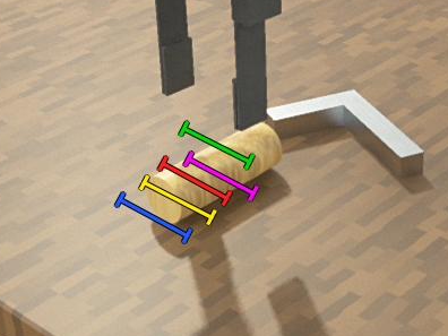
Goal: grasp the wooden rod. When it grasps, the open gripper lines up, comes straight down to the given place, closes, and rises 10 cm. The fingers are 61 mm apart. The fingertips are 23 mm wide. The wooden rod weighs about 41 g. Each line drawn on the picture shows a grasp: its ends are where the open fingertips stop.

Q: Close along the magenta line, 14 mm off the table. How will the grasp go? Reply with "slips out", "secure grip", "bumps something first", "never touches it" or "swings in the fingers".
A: secure grip
